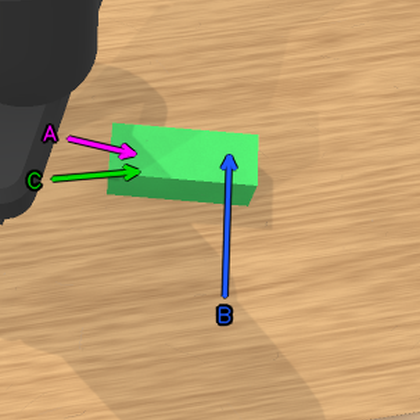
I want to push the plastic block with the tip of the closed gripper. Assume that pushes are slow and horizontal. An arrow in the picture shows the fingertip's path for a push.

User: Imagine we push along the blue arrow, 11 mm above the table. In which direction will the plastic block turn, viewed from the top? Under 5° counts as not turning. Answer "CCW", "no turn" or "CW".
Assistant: CCW
